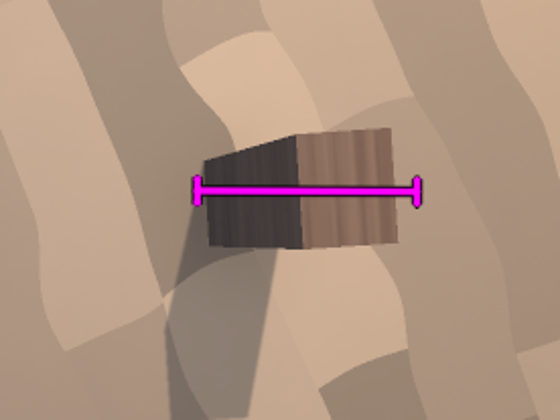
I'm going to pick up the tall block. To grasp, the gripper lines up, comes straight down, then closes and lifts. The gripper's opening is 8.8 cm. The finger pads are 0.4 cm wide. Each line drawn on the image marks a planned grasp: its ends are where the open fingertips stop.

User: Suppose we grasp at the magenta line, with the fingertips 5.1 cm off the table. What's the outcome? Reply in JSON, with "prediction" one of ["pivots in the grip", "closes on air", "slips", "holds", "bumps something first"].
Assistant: {"prediction": "holds"}
